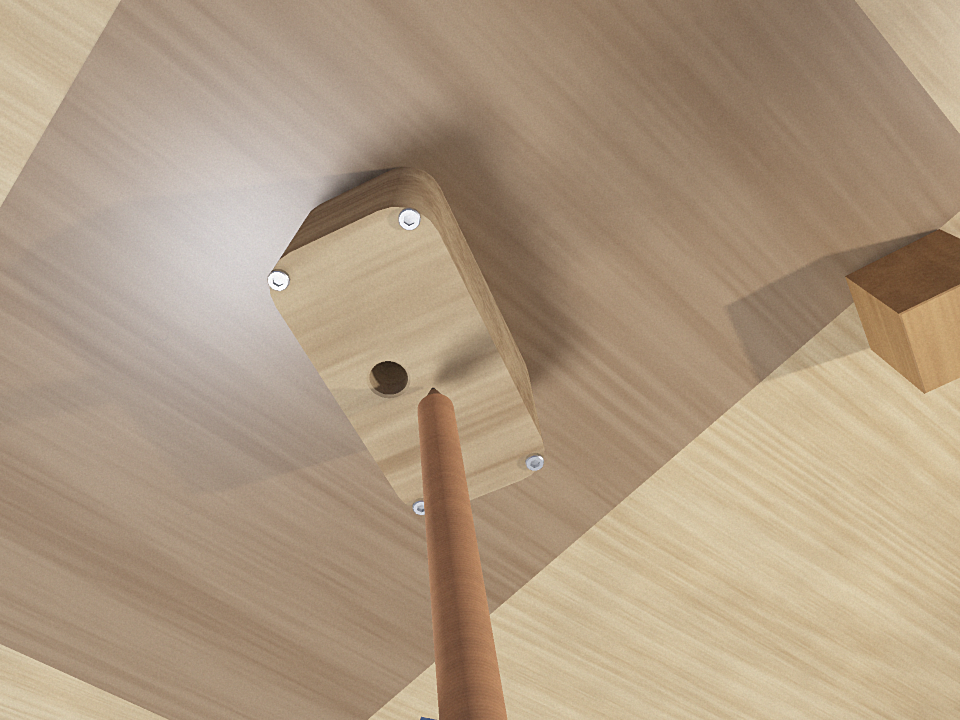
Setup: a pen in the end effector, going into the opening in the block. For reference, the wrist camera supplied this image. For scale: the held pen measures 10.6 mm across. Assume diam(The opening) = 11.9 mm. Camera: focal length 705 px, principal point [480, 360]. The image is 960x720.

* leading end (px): [433, 388]
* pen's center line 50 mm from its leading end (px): [444, 479]
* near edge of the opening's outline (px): [389, 362]
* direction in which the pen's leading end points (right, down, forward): [-0.11, -0.40, 0.91]
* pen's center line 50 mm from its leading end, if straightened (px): [429, 489]
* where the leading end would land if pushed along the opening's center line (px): [433, 385]
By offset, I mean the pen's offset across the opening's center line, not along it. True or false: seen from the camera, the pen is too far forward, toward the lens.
False
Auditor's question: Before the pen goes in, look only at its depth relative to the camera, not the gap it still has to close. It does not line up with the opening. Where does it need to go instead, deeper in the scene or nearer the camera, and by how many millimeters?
Nearer the camera, 1 mm
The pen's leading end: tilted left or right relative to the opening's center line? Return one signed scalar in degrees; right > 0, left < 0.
-3.8
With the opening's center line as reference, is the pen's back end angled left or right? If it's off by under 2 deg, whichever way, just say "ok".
right
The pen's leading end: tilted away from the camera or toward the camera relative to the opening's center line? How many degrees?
away, 3.6 deg
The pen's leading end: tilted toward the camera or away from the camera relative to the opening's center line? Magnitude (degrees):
away, 3.6 deg
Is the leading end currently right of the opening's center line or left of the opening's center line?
right
